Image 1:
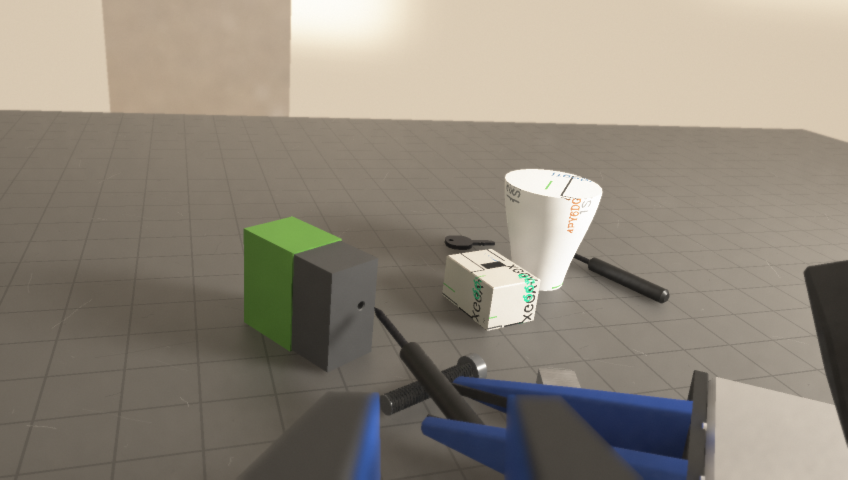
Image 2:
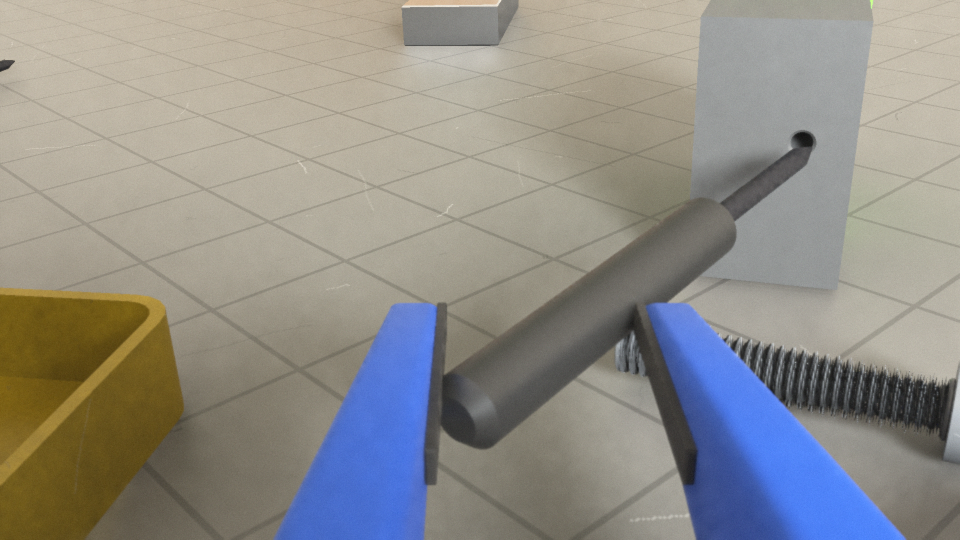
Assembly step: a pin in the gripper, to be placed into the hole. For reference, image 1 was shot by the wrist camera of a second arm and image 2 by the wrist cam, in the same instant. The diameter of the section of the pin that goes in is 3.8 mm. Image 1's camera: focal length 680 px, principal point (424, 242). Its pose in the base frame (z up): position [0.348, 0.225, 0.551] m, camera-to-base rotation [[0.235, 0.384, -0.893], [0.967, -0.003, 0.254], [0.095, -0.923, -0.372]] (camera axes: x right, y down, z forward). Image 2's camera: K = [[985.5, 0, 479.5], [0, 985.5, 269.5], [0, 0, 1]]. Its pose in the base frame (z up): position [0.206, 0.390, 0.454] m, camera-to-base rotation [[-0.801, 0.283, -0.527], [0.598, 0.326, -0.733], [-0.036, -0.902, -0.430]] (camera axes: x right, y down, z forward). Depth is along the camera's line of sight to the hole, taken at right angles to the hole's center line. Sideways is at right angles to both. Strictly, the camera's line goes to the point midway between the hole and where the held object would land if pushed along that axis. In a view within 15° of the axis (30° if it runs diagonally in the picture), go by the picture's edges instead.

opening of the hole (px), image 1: (361, 305)
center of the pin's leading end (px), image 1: (374, 307)
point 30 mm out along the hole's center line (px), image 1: (405, 329)
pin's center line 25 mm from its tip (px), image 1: (395, 334)
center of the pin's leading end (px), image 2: (811, 148)
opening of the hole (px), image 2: (801, 143)
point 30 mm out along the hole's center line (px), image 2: (795, 199)
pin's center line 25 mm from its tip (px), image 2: (749, 195)
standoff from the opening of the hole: 7.7 mm
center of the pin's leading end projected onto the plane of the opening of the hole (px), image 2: (812, 135)
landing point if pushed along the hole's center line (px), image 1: (363, 301)
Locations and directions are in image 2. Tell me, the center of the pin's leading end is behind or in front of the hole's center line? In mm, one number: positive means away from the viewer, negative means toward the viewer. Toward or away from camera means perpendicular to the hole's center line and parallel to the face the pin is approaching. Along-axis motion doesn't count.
-1.7
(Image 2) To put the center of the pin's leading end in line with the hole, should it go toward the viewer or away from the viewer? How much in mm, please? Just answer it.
1.7 mm away
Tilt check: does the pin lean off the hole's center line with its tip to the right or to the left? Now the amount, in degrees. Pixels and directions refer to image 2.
21 degrees right
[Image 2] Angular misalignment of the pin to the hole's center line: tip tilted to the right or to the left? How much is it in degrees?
21 degrees right
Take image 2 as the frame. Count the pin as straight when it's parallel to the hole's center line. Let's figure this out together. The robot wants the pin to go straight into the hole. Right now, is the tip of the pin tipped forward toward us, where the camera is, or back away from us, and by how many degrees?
Forward toward us, 3 degrees.
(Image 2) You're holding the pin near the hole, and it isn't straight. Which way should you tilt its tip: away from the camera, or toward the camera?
away
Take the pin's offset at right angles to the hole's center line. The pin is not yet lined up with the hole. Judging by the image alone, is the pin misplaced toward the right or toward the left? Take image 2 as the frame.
Toward the right
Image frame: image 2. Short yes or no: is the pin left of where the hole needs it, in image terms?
No
